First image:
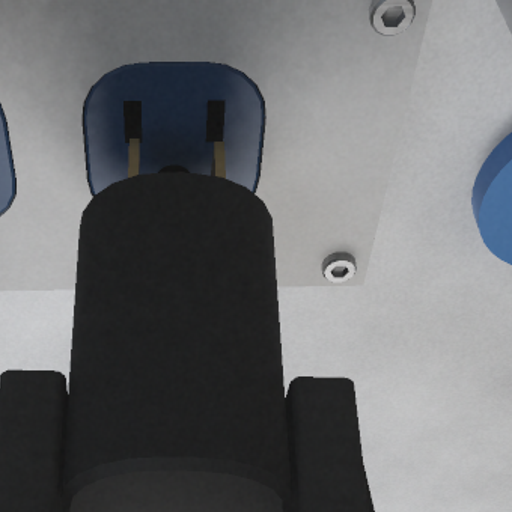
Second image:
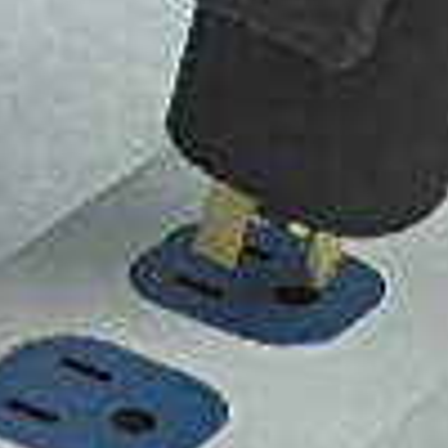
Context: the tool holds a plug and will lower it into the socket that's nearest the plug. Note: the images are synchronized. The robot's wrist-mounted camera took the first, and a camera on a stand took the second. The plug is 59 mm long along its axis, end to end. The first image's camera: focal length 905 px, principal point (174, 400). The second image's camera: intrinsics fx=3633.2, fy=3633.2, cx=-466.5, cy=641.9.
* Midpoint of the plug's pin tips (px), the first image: (174, 177)
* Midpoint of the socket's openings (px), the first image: (173, 149)
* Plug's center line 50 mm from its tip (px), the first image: (174, 463)
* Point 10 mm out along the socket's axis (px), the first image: (175, 190)
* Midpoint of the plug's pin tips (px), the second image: (275, 258)
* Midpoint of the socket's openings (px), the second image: (256, 280)
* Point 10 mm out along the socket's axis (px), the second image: (266, 214)
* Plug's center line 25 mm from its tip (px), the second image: (321, 98)
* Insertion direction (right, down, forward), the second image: [-0.01, 0.81, 0.59]
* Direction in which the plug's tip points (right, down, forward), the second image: [-0.10, 0.73, 0.67]
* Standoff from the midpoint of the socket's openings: 4.2 mm
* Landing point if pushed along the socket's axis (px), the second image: (270, 286)
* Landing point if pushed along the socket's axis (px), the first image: (173, 160)

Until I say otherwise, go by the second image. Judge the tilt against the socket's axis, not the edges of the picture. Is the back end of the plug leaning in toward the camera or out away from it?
toward

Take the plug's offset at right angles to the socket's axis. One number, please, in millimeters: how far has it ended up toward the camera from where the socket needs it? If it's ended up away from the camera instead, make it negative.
+1.0 mm

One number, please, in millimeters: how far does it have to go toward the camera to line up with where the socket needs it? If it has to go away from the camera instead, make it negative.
-1.0 mm

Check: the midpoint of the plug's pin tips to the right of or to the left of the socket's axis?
Right

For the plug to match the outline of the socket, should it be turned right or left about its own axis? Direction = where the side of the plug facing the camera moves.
Right

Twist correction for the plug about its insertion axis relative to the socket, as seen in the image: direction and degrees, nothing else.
counterclockwise 2°

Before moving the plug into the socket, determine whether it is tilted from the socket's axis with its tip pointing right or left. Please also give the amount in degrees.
Left, 6 degrees

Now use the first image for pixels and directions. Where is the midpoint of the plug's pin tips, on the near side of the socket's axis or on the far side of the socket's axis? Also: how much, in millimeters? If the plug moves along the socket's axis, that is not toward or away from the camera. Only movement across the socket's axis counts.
Far side, 2.1 mm

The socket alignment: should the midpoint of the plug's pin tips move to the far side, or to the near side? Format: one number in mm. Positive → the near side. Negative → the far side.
2.1
